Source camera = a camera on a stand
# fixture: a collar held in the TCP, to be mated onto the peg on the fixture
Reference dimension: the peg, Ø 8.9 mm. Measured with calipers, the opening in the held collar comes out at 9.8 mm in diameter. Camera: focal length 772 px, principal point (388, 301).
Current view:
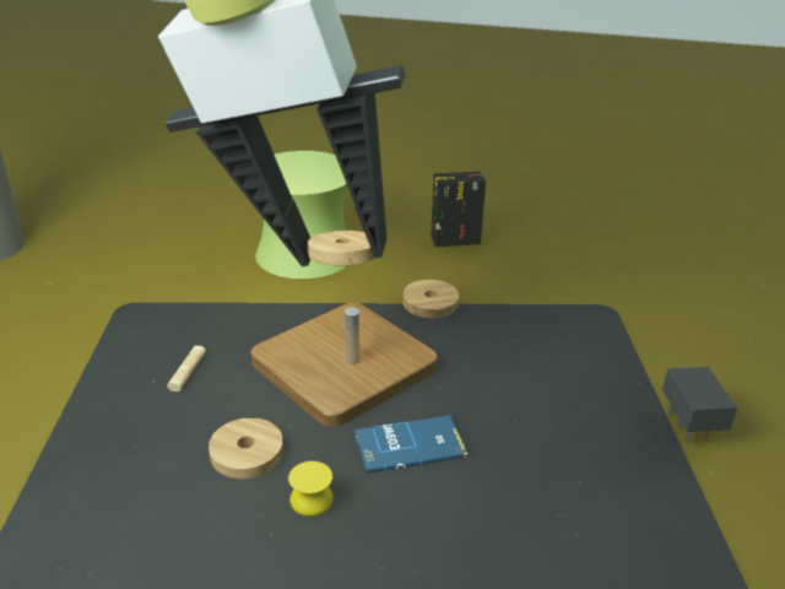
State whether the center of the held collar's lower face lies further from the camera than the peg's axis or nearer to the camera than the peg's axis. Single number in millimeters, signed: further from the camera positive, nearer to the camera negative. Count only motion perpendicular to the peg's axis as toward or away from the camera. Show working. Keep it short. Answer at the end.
Bottom at (344, 254), peg at (351, 311)
Gap along the axis ≈ 41.6 mm
Pushed straight on, it lands at (345, 314)
Its miss has a component of 3.3 px nearer to the camera
Scale that way ≈ 0.93 px/mm
Offset = 3.3 / 0.93 = 3.5 mm
Answer: -3.5
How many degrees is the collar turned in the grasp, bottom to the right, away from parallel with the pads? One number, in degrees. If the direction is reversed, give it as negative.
-11
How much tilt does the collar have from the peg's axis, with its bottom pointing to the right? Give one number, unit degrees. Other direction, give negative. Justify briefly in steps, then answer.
Bottom at (344, 254)
10 mm back along its center line: (343, 237)
If it were straight, that would be at (343, 238)
The difference has a component of 0.4 px to the left
At about 1.78 px/mm, that's 0.4 / 1.78 = 0.2 mm
Its back end leans asin(0.2 / 10) = 1° that way, so its bottom points to the right
Answer: 1
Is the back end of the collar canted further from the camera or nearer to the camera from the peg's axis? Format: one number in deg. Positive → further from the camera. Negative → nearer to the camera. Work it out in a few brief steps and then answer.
Bottom at (344, 254)
10 mm back along its center line: (343, 237)
If it were straight, that would be at (343, 238)
The difference has a component of 1.6 px further from the camera
At about 0.84 px/mm, that's 1.6 / 0.84 = 1.9 mm
Its back end leans asin(1.9 / 10) = 11° that way, so its bottom points nearer to the camera
Answer: 11
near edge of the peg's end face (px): (352, 315)
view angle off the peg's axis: 56°
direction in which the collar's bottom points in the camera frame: [0.02, 0.93, 0.37]
